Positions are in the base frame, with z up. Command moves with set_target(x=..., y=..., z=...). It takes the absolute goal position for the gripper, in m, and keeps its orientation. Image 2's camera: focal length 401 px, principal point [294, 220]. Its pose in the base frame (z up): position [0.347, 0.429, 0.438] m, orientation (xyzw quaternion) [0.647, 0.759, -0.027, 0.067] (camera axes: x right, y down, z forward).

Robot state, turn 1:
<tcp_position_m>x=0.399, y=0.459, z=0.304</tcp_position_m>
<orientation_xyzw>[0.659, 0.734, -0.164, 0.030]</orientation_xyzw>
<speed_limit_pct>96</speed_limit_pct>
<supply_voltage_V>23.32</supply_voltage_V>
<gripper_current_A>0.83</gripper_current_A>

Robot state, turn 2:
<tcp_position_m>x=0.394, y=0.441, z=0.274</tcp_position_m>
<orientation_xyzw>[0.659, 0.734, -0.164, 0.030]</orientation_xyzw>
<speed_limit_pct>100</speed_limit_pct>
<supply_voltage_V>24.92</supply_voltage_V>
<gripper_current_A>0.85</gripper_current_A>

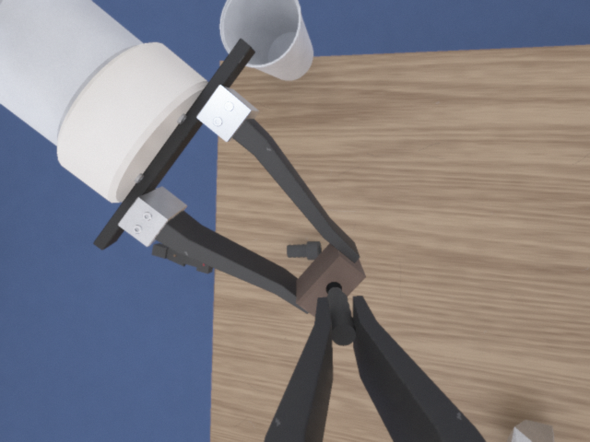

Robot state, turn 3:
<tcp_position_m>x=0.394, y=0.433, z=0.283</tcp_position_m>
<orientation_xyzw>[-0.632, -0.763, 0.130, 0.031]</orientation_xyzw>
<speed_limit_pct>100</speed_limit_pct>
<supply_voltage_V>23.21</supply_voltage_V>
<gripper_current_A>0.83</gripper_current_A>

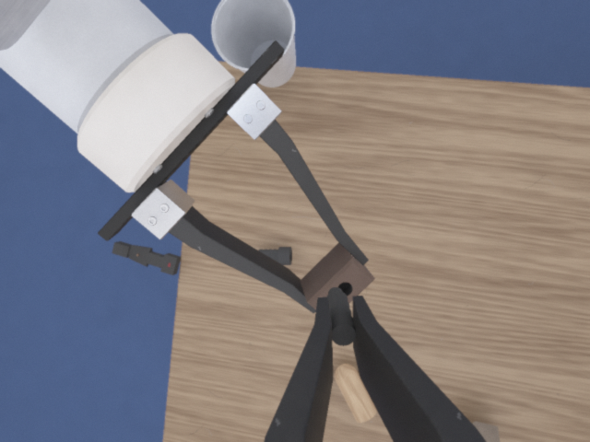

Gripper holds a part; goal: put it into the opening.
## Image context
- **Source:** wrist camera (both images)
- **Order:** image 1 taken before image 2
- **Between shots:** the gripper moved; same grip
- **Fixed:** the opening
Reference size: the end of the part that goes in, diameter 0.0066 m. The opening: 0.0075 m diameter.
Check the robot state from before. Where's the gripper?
x=0.394, y=0.433, z=0.283
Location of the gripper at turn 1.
x=0.399, y=0.459, z=0.304
